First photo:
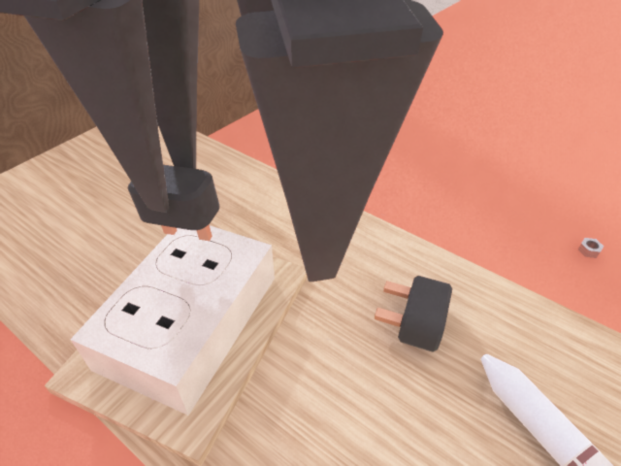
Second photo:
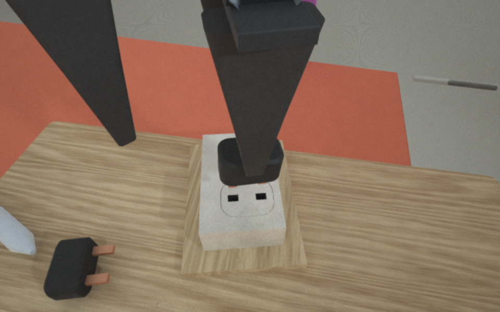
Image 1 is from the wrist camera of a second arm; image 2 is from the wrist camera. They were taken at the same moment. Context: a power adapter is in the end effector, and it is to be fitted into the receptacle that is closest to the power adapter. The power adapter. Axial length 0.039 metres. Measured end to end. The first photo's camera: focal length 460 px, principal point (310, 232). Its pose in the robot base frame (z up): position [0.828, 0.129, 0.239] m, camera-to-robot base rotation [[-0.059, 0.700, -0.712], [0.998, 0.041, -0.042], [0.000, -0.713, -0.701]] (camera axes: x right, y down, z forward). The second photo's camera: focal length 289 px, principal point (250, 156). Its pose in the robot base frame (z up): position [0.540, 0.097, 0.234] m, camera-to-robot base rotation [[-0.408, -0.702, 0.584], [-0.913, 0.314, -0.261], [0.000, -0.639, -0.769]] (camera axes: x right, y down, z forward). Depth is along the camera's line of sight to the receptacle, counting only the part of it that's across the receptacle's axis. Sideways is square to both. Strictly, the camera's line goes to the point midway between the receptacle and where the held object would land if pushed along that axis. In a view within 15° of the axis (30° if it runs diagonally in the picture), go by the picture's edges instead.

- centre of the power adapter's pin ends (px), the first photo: (188, 235)
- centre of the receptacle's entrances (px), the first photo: (194, 259)
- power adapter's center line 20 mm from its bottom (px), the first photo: (179, 208)
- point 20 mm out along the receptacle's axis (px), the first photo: (187, 234)
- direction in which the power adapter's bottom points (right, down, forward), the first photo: [0.07, 0.73, 0.68]
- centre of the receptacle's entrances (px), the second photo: (247, 197)
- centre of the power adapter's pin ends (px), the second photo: (247, 184)
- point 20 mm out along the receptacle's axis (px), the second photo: (246, 182)
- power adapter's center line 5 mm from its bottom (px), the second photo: (247, 180)
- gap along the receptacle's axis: 19 mm
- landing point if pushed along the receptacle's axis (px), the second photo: (247, 197)
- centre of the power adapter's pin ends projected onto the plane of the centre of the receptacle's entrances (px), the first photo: (194, 258)
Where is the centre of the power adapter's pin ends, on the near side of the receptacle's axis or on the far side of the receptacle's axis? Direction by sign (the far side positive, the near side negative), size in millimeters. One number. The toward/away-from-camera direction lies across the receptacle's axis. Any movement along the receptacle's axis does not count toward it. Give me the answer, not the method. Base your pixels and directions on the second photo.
0
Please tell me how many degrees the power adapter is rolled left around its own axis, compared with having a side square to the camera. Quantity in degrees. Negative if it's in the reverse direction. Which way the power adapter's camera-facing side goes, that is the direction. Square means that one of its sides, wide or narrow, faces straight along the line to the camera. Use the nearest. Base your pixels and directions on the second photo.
-15.7
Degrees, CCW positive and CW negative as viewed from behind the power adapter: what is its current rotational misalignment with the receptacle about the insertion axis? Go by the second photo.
6.6°
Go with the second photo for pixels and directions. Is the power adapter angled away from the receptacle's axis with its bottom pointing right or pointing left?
left
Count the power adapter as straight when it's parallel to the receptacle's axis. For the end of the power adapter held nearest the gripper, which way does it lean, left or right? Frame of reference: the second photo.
right
